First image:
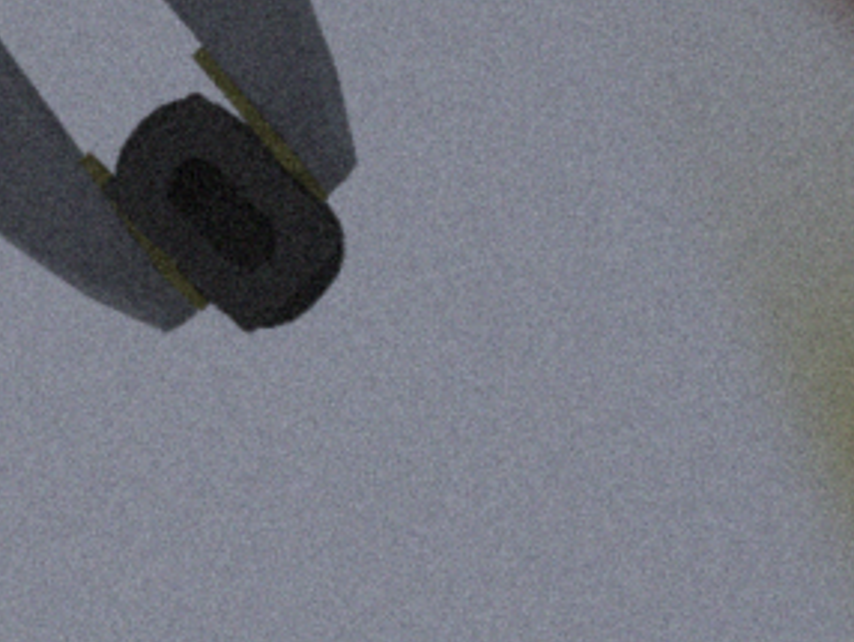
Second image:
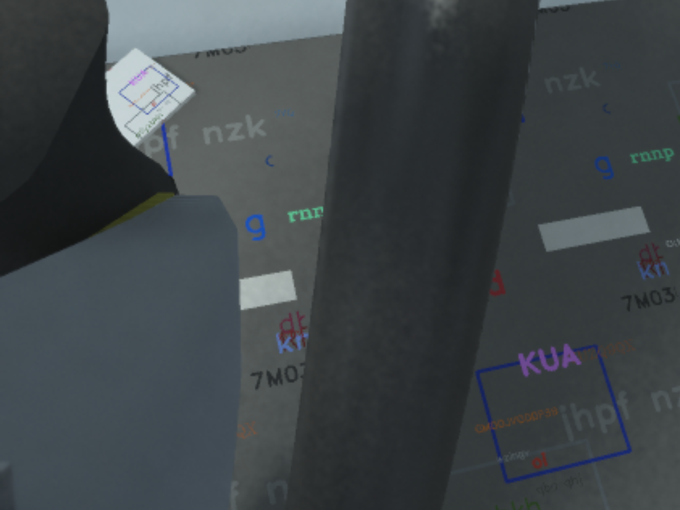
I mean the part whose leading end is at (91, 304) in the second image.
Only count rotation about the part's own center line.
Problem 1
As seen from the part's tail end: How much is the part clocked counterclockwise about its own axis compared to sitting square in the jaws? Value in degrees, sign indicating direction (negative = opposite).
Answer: -4

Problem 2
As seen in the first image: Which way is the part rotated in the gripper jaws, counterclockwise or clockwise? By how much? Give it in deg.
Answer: counterclockwise, 4°

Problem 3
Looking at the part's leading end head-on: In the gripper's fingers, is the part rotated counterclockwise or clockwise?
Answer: counterclockwise

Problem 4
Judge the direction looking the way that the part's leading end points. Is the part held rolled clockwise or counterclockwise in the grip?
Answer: clockwise

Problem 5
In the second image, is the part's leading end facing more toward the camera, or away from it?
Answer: away
